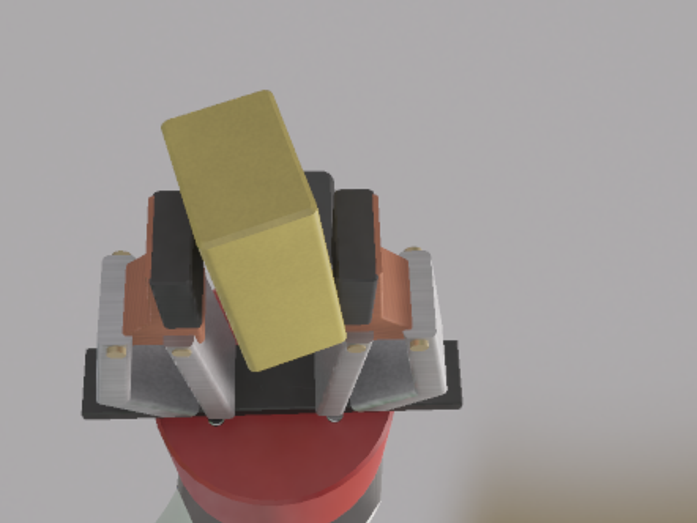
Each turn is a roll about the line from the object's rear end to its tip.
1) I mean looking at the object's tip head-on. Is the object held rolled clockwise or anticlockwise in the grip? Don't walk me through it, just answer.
anticlockwise

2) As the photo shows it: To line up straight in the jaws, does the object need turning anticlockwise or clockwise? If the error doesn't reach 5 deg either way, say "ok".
clockwise
